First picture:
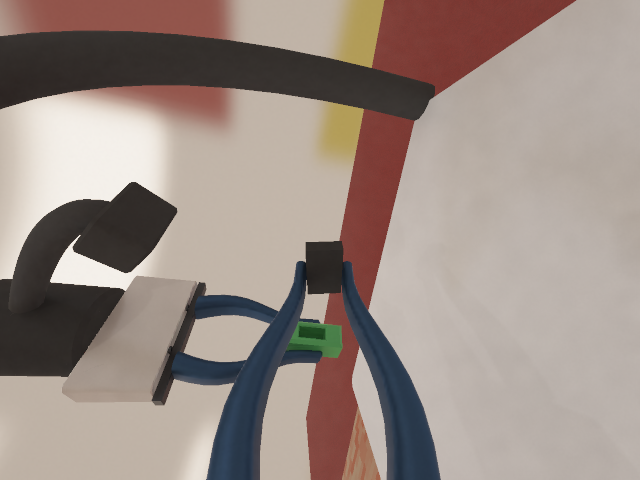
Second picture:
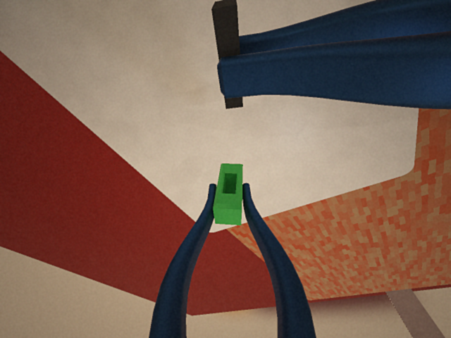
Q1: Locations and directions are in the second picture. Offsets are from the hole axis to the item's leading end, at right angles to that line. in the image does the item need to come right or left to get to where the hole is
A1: left
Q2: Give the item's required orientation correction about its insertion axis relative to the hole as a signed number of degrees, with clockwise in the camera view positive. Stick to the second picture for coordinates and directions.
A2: 4°
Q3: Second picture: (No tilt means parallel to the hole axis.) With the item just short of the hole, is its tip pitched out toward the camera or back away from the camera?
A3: Back away from the camera
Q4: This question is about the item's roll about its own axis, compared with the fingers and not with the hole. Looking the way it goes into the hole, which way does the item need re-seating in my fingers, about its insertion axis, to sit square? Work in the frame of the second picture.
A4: Clockwise
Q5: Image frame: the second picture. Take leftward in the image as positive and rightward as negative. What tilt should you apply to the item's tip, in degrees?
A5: 6°
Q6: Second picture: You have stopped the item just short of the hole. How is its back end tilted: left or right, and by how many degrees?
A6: Left, 6°
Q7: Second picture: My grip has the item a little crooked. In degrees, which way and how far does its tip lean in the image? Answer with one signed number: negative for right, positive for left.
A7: -6°
